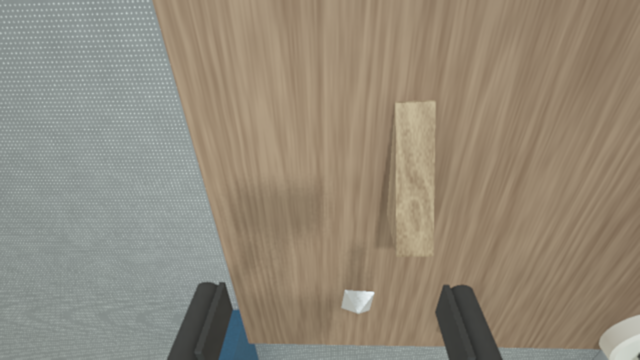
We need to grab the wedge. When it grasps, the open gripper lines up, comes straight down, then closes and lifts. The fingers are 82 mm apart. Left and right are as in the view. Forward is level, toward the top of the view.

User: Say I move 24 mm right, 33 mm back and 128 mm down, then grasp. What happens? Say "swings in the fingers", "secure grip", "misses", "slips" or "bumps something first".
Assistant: bumps something first
